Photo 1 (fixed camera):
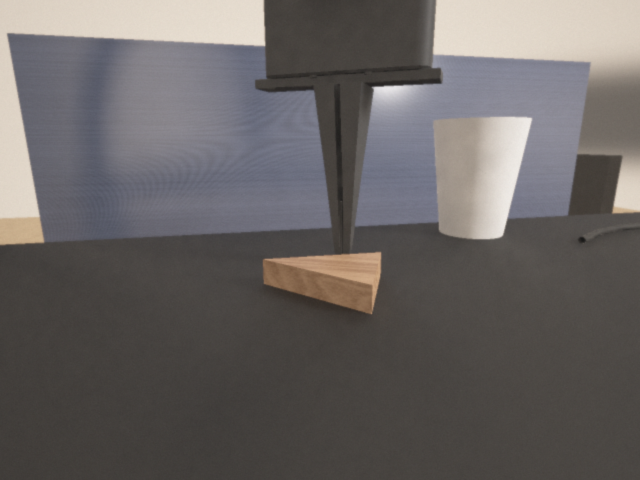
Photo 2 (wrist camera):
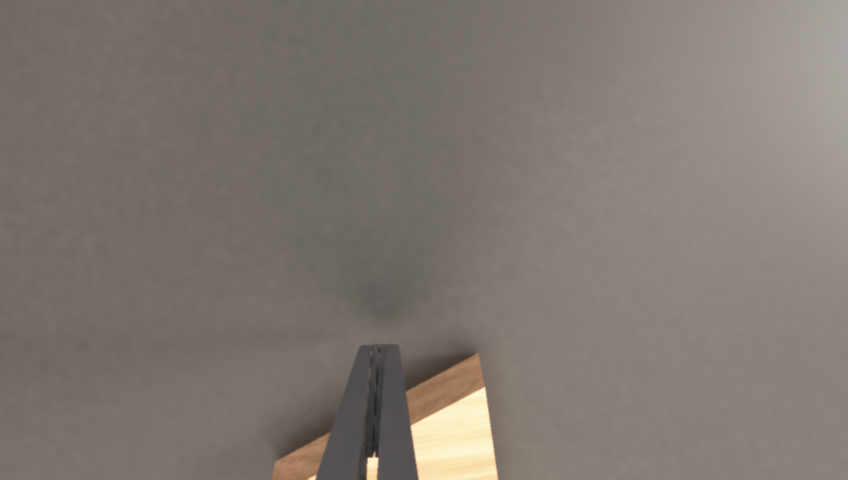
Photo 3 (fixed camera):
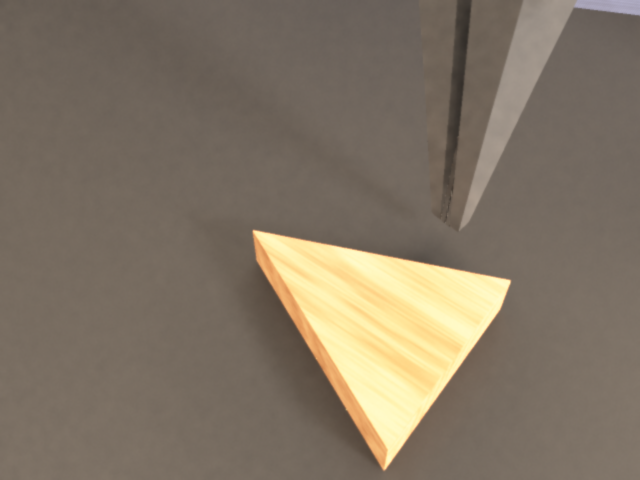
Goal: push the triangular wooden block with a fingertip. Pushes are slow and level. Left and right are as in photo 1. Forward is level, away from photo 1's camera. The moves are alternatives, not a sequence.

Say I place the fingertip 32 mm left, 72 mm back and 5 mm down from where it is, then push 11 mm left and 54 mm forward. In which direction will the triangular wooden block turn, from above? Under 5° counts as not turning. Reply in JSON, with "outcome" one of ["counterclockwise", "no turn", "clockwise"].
{"outcome": "clockwise"}

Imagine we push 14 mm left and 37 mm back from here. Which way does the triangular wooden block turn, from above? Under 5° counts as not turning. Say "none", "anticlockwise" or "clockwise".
anticlockwise

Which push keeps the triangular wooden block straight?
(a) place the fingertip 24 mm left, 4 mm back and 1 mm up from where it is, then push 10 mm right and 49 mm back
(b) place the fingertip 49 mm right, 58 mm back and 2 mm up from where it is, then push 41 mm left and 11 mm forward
(b)
